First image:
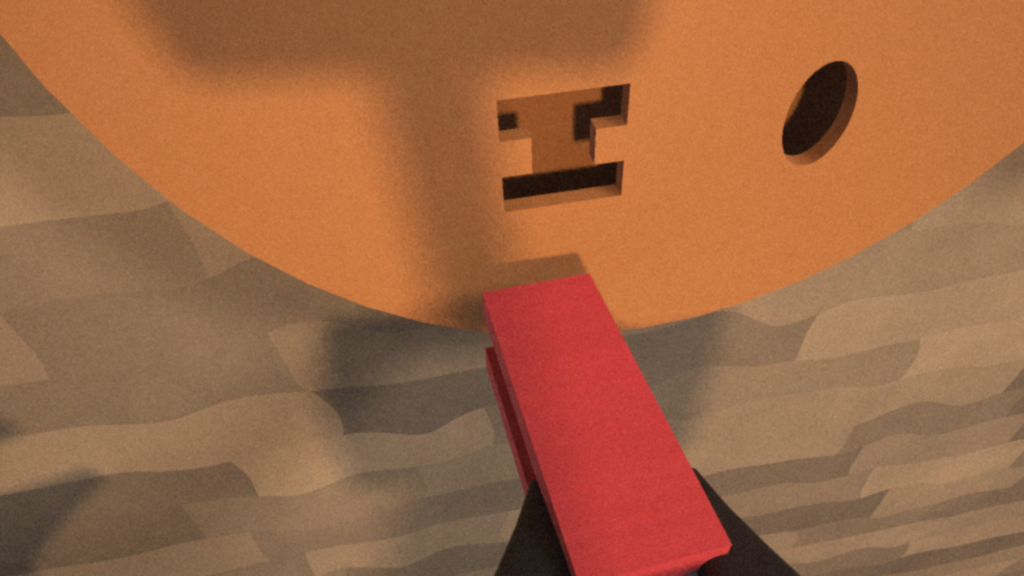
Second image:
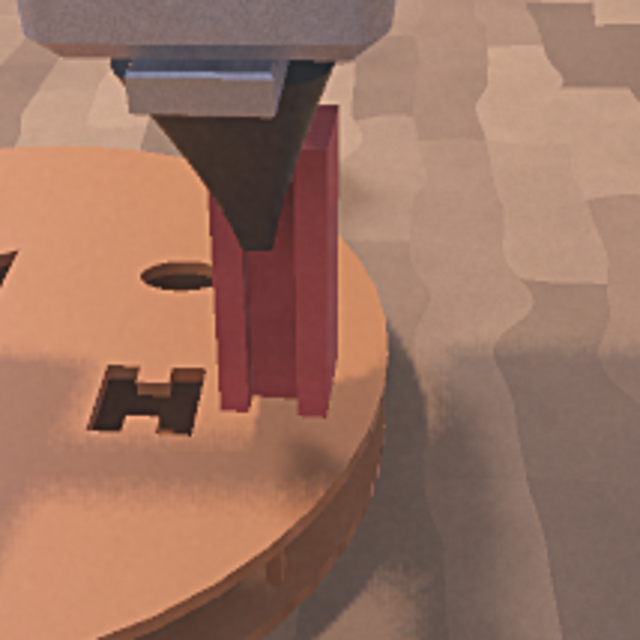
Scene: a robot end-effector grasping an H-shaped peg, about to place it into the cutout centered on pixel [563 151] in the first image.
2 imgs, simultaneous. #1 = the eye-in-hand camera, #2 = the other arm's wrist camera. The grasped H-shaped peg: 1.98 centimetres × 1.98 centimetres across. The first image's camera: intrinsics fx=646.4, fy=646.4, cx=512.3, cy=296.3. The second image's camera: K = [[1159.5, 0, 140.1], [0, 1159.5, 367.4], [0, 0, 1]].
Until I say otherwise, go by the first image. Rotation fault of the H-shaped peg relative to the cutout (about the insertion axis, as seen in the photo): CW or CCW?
CW
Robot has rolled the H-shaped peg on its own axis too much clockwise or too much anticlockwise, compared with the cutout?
clockwise
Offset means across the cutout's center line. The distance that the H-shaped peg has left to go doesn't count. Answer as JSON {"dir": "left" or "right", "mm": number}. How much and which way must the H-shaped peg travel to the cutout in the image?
{"dir": "right", "mm": 14.6}
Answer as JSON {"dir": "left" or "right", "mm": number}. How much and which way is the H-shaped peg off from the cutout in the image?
{"dir": "left", "mm": 14.6}
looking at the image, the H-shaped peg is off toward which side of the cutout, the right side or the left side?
the left side
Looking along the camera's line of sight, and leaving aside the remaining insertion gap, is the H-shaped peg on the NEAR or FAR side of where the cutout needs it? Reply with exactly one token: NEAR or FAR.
FAR
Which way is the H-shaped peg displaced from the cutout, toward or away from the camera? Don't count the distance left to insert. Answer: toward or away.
away
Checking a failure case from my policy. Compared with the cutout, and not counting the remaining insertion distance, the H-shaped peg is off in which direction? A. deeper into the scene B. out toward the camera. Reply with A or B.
A
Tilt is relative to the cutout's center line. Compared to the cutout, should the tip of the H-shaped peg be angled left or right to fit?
Right.
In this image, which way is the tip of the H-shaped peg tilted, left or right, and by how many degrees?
Left, 4.6 degrees
